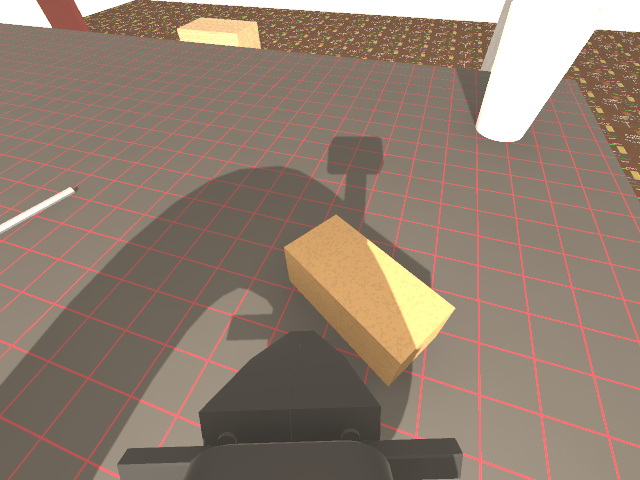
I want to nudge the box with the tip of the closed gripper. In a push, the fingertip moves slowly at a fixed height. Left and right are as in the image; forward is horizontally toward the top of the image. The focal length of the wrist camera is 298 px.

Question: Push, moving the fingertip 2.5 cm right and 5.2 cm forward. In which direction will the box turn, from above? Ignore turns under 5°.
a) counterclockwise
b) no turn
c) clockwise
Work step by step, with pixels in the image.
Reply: The push goes from (302, 337) to (345, 255).
In the image, it goes mostly up.
The center of mass is at (359, 292).
The push's line passes left of the center of mass.
Pushing up, left of the center of mass, turns it clockwise.
Answer: c

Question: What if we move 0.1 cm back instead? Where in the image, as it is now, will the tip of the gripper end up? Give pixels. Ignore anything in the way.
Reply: (302, 339)

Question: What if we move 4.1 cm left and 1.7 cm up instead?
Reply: (213, 323)

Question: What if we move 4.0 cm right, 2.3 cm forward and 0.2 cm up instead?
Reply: (375, 294)

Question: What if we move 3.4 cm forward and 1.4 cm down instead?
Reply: (305, 293)

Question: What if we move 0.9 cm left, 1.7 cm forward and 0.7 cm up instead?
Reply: (285, 300)

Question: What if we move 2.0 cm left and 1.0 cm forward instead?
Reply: (266, 318)
